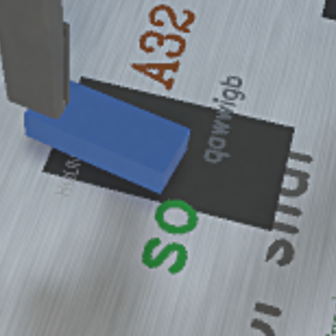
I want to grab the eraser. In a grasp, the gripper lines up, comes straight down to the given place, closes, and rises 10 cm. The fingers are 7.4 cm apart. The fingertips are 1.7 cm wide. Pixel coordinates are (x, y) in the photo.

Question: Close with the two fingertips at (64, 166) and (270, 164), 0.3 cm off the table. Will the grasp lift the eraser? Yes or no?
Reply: No
